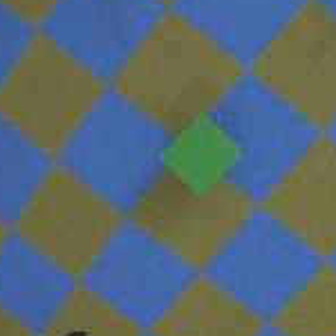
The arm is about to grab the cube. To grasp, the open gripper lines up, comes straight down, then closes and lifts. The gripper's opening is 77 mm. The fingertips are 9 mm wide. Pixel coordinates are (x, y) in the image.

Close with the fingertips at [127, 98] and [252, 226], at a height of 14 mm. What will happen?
It's held firmly, and lifts cleanly.
